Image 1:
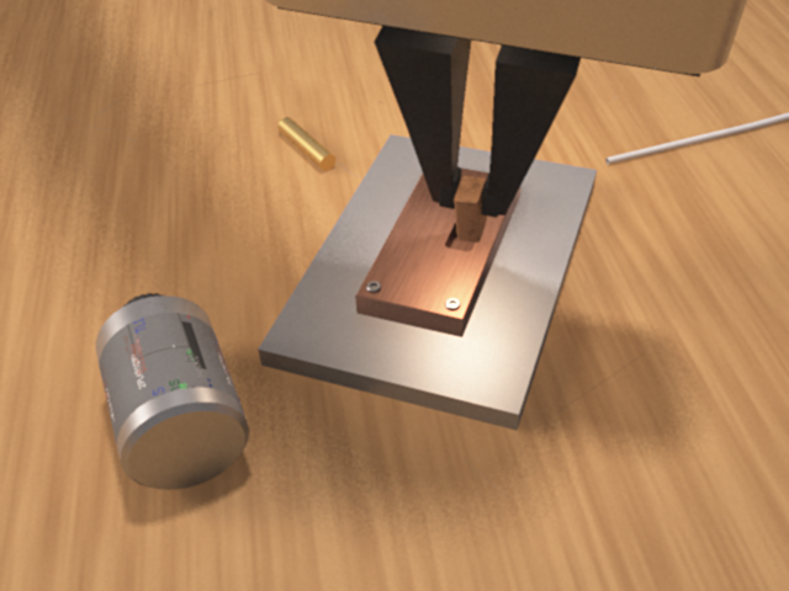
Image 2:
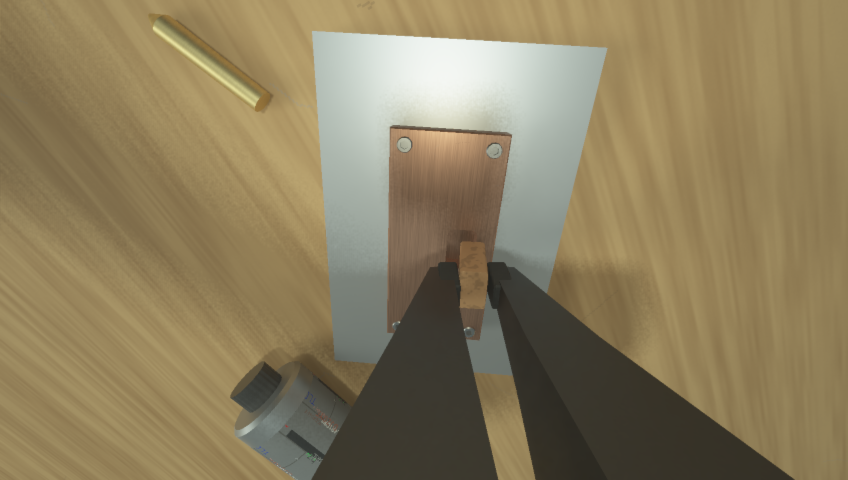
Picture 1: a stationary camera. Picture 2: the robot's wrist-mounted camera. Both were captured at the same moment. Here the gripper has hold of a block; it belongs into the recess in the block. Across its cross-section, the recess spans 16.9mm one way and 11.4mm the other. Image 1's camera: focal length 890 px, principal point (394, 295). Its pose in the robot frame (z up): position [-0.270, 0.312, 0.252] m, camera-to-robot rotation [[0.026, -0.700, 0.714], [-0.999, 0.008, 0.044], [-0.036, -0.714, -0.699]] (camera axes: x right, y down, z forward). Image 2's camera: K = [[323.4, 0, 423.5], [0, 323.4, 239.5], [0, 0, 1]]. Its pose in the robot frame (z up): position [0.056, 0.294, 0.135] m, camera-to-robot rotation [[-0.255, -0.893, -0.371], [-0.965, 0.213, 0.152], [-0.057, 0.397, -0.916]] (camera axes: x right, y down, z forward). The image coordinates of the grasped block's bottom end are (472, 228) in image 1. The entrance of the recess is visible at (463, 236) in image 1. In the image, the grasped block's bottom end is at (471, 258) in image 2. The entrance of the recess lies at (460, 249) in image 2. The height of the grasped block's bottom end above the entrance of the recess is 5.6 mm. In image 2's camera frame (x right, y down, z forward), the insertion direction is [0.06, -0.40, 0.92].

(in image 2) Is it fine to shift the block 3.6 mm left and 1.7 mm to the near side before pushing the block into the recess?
Not yet. Tilt the block's tail end 4° right and 3° to the near side, pivoting on its leading end. Turn it 3° clockwise, as seen from its tail end. Then make that move, and slide it straight in.

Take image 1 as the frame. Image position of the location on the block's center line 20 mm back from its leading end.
(469, 190)

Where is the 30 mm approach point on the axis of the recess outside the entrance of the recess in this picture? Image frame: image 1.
(464, 175)

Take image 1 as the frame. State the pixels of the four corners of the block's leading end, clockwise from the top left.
(465, 215), (487, 217), (479, 242), (456, 240)

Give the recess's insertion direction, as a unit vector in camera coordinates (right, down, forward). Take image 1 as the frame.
[0.04, 0.71, 0.70]

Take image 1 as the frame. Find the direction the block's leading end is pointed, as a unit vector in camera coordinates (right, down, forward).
[0.11, 0.67, 0.73]

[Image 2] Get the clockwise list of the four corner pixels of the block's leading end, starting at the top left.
(460, 241), (485, 242), (482, 275), (458, 274)

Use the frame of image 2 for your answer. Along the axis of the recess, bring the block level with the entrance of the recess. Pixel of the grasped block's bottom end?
(470, 252)

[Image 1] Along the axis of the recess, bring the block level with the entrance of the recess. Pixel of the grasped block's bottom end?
(472, 239)
